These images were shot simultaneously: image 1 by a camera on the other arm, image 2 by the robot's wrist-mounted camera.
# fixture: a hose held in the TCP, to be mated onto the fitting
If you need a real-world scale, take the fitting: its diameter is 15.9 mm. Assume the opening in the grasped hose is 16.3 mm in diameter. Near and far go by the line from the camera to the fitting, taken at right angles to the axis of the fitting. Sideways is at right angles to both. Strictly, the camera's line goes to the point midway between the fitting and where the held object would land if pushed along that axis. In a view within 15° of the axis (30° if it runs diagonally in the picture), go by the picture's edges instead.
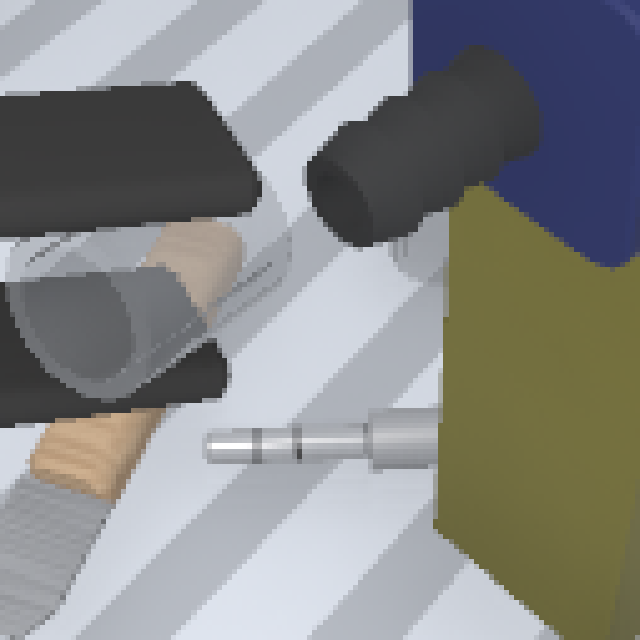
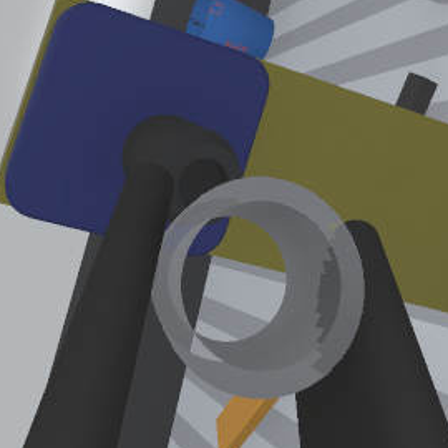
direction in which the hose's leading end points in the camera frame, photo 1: [0.58, -0.27, 0.77]
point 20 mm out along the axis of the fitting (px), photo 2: (248, 216)
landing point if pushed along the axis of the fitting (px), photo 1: (284, 183)
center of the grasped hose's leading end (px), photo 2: (227, 277)
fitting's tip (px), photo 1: (338, 203)
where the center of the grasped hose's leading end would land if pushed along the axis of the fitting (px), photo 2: (207, 256)
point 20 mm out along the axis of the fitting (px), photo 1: (207, 285)
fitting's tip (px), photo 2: (203, 184)
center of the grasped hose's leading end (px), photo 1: (221, 222)
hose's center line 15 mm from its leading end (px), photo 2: (244, 280)
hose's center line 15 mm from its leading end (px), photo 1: (143, 272)
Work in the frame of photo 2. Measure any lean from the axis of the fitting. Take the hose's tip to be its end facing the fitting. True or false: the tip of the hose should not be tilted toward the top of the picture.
False
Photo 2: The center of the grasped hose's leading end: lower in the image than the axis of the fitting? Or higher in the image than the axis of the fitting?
lower
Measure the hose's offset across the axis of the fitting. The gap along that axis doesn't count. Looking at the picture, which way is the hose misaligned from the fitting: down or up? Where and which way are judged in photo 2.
Down
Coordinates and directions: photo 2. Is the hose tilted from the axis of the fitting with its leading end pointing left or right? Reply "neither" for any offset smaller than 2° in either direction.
right
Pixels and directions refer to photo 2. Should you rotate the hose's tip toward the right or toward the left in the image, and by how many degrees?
Toward the left, 10°
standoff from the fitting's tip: 10.1 mm
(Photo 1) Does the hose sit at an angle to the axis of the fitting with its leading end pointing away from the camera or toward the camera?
away
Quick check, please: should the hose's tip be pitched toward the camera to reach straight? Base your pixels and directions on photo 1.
Yes
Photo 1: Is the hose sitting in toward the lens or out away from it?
out
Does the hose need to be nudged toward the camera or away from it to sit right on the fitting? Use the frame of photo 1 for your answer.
Toward it
